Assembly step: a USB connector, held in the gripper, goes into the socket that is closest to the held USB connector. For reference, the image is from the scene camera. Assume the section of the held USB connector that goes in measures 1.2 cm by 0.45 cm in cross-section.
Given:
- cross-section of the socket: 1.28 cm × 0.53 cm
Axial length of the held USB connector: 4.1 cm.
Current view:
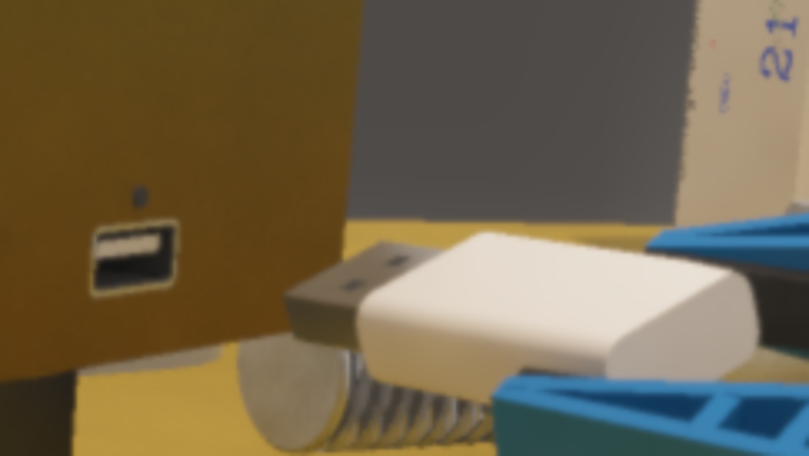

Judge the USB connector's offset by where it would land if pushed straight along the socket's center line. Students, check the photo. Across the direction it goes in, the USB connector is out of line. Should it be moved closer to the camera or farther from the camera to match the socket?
Closer
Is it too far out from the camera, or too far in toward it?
Too far out from the camera, 1.4 mm.
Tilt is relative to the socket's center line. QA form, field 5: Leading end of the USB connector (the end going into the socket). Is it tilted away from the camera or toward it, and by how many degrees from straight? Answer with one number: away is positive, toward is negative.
19.0°
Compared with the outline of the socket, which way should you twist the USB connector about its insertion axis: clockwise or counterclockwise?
Twist it clockwise.
